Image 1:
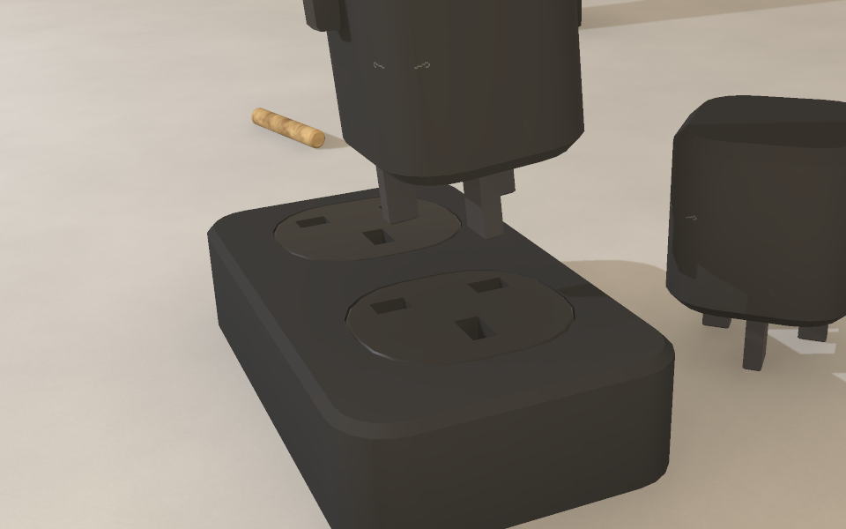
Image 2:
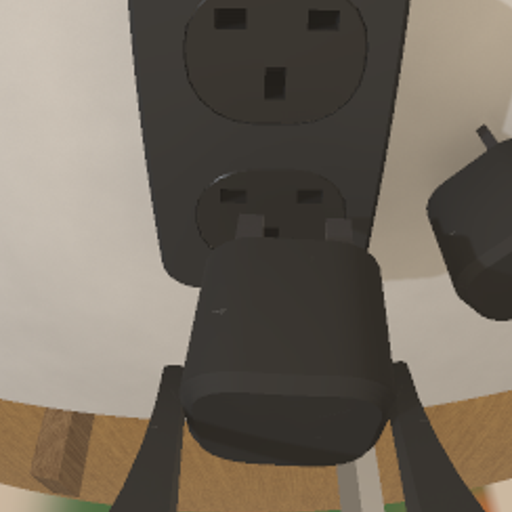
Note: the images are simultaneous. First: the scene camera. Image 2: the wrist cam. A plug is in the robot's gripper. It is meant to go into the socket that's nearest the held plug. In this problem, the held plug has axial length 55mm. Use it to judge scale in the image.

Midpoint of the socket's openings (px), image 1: (459, 313)
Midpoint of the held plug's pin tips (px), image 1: (469, 220)
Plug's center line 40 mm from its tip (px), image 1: (448, 20)
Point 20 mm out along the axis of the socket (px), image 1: (456, 218)
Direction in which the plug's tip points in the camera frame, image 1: [0.12, 0.91, 0.40]
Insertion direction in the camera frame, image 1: [0.04, 0.92, 0.39]
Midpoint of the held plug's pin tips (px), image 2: (293, 246)
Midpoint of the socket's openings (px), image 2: (271, 220)
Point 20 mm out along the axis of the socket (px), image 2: (272, 270)
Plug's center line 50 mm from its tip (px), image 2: (285, 416)
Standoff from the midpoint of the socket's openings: 16.6 mm
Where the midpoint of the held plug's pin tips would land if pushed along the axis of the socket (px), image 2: (290, 205)
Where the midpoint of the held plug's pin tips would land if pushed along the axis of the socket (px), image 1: (471, 296)
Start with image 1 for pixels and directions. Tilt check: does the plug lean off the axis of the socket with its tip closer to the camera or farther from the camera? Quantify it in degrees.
Farther, 1.5°
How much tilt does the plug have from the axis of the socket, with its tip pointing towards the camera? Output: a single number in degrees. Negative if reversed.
-1.5
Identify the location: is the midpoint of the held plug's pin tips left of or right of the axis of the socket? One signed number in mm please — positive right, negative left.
2.5
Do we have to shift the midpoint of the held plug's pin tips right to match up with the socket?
No
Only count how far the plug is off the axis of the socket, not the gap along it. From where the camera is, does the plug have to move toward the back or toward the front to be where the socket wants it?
front
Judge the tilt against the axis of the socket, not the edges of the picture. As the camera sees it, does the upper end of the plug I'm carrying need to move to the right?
Yes
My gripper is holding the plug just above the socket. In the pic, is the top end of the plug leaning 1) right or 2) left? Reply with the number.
2
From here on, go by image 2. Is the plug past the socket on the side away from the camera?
No
